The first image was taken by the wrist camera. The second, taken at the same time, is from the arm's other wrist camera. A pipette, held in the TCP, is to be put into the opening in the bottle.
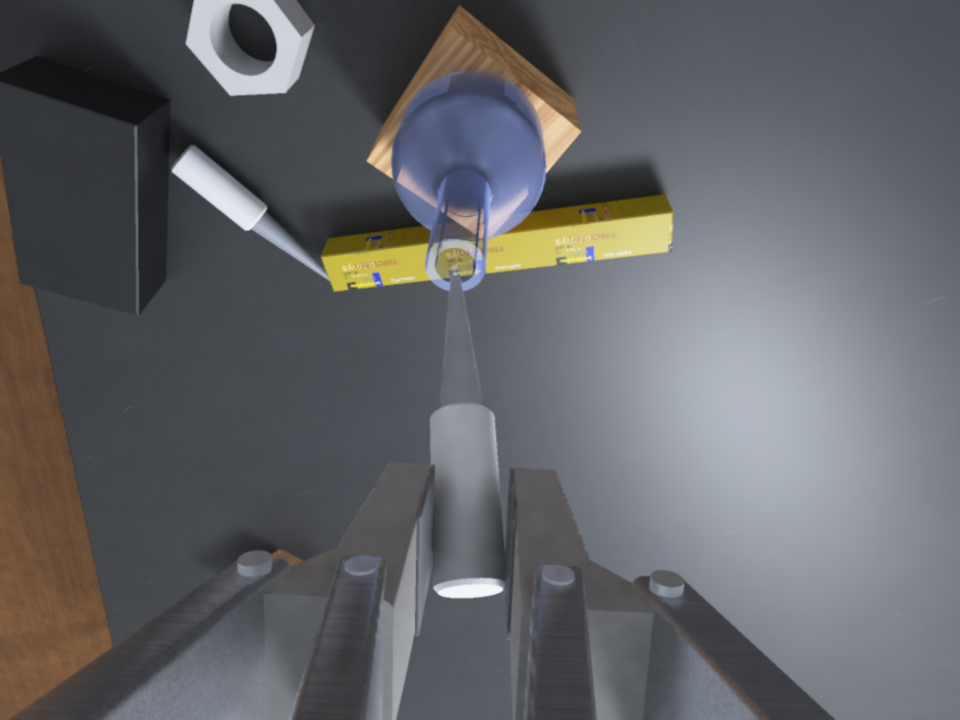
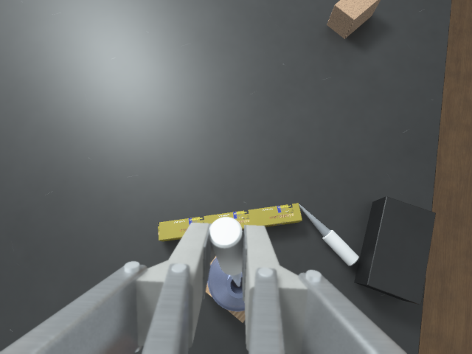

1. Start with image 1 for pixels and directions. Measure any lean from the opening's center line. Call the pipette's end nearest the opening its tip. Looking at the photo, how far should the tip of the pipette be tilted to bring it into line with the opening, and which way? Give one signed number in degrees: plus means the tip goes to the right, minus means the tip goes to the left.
8.3°
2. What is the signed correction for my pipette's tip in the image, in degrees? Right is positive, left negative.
8.3°
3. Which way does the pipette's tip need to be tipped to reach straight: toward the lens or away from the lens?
Away from the lens, by 19.3°.
